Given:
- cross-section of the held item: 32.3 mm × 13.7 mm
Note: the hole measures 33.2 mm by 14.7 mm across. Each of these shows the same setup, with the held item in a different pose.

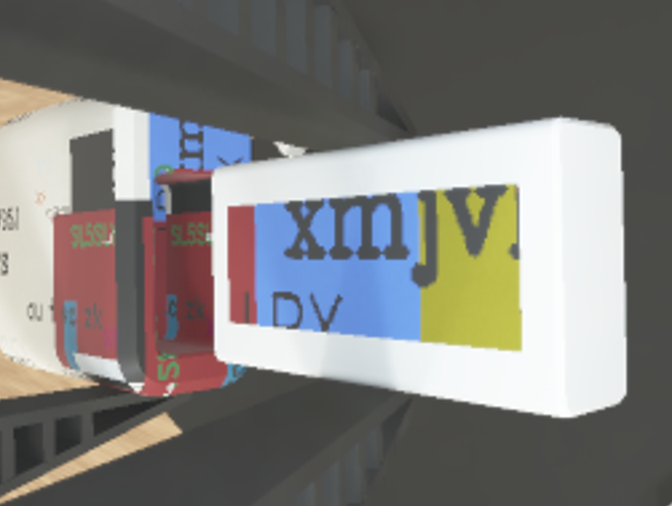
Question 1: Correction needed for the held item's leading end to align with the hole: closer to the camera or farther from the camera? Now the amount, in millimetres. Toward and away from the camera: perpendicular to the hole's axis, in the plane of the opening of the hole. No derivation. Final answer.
0.0 mm

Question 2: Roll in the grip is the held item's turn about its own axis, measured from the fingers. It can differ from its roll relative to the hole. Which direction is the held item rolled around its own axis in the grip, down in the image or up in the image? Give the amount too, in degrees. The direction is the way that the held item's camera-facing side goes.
0°

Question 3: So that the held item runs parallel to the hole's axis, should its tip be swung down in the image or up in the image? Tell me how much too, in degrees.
0°
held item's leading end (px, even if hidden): [246, 263]
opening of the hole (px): [193, 262]

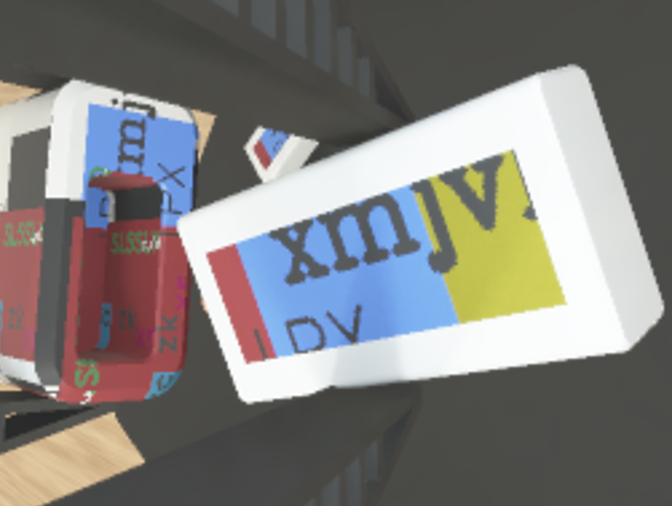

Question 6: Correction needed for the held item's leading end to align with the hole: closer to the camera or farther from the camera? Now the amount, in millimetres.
closer, 8.7 mm

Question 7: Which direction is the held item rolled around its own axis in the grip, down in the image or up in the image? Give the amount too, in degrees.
down, 15°

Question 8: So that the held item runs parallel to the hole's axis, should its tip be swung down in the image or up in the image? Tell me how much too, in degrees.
up, 12°
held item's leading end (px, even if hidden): [237, 300]
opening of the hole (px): [123, 268]

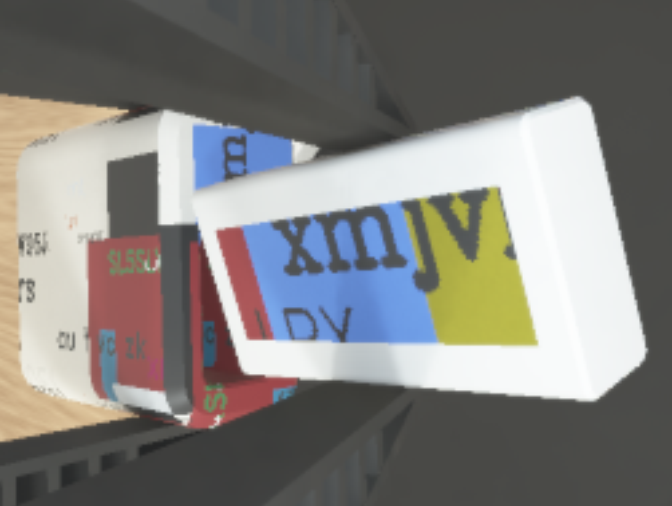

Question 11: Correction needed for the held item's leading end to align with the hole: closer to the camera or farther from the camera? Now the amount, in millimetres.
farther, 3.1 mm

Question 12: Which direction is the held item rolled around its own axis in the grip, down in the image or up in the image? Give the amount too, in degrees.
down, 16°

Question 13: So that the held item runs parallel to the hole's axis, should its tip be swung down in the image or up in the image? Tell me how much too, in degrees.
up, 2°
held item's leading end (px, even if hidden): [247, 273]
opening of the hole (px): [238, 288]

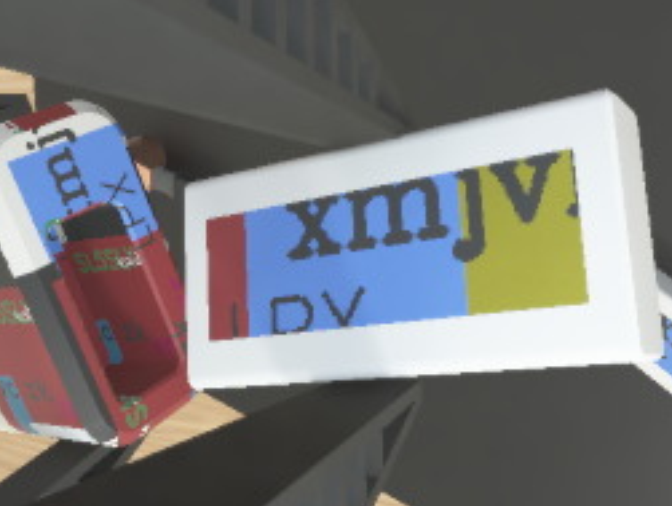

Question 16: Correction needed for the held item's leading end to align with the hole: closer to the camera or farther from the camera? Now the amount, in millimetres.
closer, 3.5 mm

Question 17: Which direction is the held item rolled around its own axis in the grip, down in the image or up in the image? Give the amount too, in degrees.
up, 7°

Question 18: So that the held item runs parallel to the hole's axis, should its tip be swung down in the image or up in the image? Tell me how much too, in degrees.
up, 4°
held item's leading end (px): [213, 286]
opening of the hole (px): [119, 302]

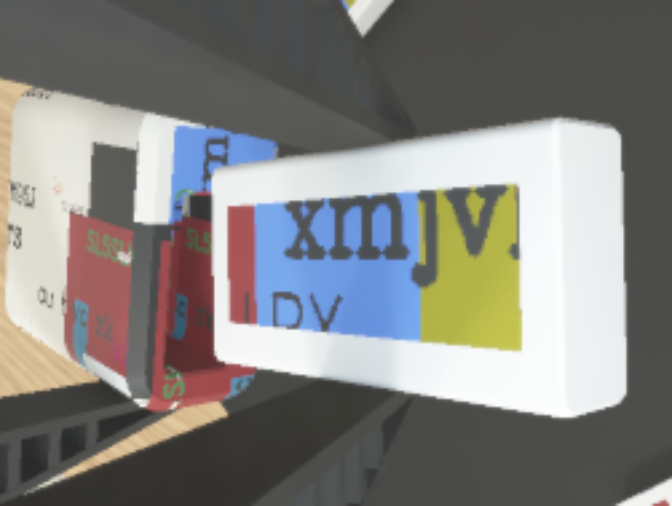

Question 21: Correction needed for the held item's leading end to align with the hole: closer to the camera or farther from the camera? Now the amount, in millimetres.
farther, 4.1 mm

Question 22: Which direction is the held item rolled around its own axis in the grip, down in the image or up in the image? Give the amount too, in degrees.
0°

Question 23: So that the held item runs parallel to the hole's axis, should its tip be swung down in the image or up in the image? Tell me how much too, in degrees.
up, 10°
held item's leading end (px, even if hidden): [246, 263]
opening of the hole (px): [207, 284]

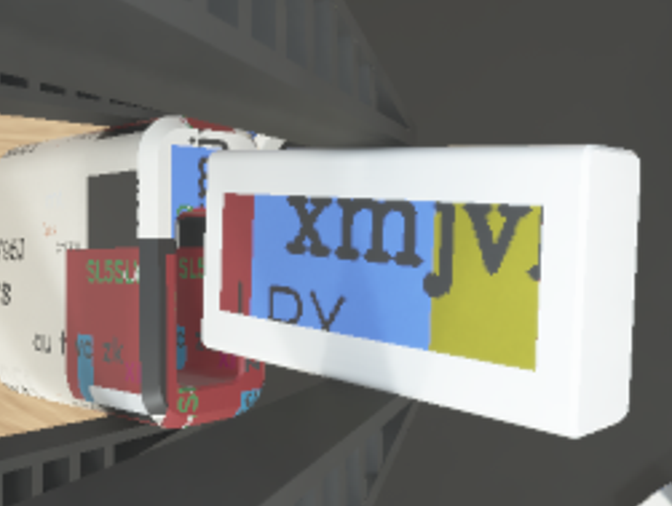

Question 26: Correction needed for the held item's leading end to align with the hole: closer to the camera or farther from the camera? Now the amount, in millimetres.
farther, 9.8 mm

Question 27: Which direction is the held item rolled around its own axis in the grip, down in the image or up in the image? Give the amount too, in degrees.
0°

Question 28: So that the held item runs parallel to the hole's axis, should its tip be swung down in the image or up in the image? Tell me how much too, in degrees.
down, 5°
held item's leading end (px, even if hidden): [236, 248]
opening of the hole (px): [210, 298]
